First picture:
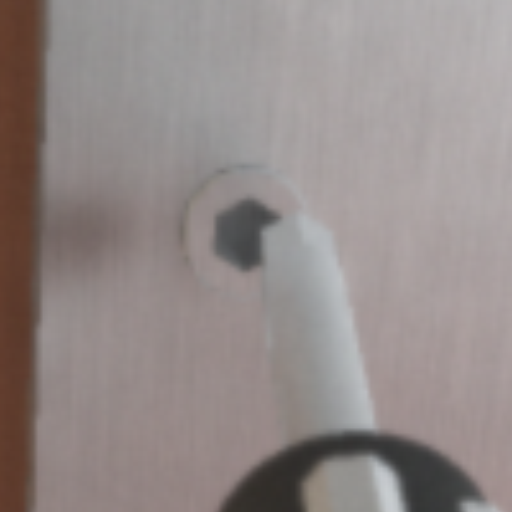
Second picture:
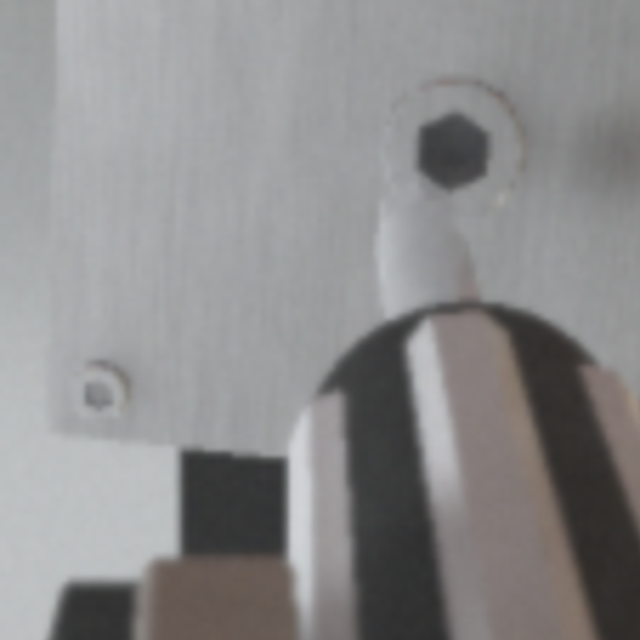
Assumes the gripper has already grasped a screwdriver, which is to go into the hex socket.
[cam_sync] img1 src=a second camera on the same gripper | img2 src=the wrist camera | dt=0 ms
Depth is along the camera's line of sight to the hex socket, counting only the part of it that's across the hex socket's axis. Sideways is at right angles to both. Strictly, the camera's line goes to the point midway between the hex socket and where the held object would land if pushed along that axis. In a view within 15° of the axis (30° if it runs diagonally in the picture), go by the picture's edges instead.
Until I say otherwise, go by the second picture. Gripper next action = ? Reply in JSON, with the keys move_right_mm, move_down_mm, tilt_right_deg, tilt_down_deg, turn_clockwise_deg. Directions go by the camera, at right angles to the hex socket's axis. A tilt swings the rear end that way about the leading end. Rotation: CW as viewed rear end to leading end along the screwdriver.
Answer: {"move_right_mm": 2.4, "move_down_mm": -2.6, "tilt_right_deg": -7, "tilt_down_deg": 3, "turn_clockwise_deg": 2}
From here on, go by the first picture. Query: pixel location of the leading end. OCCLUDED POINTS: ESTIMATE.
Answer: (295, 248)
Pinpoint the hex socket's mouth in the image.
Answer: (247, 235)
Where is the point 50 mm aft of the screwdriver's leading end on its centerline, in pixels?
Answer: (331, 457)
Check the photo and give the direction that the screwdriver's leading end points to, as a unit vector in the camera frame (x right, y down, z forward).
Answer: [-0.01, -0.54, 0.84]
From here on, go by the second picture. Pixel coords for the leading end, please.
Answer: (415, 219)
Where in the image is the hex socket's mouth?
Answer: (452, 152)
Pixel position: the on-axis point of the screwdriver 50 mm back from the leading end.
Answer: (446, 375)
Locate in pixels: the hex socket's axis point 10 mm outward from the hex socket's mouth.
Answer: (446, 178)
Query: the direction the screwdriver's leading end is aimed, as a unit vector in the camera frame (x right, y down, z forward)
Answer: [0.03, -0.39, 0.92]
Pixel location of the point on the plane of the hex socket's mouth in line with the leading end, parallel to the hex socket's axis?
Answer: (426, 178)
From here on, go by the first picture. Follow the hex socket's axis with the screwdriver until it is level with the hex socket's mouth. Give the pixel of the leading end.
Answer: (270, 208)
